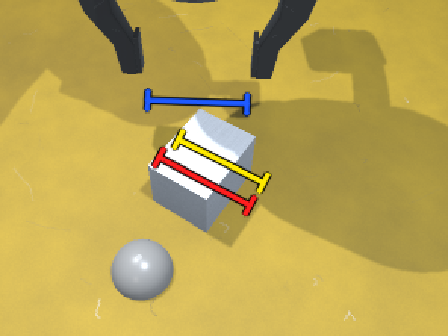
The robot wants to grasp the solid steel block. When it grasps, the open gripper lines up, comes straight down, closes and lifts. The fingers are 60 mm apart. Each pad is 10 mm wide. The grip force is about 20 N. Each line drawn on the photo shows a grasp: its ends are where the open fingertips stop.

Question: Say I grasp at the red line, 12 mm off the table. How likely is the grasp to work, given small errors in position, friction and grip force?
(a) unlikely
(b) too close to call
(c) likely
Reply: c
